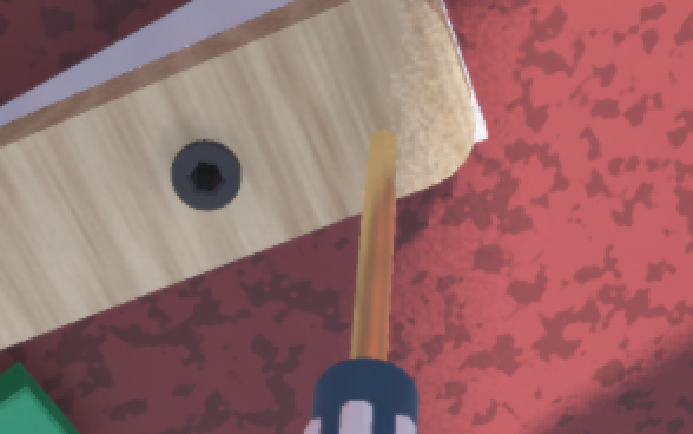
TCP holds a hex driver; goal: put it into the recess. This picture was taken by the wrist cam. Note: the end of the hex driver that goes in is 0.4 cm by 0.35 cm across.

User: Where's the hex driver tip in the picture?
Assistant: (383, 141)
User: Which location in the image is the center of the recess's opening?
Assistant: (206, 178)
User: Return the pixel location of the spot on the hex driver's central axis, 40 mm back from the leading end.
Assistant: (368, 360)
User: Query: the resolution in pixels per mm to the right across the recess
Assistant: 7.8
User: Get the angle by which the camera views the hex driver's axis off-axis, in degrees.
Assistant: 34°
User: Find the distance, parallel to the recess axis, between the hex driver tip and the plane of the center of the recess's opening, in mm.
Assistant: 1.6 mm
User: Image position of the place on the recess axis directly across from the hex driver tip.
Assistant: (205, 184)
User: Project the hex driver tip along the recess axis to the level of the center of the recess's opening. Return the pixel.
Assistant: (383, 135)
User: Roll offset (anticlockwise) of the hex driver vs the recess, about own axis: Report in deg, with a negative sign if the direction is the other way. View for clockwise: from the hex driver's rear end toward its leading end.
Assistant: -23
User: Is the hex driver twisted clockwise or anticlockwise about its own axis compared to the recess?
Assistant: Clockwise
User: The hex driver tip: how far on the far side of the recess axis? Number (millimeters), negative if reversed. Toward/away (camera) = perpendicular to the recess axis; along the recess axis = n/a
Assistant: -5.5
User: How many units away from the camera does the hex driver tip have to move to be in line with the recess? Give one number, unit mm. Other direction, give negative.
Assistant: 5.5
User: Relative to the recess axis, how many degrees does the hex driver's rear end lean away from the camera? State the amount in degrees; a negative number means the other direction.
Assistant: 9
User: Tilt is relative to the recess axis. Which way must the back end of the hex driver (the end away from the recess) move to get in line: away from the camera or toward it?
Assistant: Toward it
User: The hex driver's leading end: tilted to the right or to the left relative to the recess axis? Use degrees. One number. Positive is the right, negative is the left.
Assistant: 4
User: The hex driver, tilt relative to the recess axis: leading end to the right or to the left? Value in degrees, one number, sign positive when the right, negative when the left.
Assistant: 4
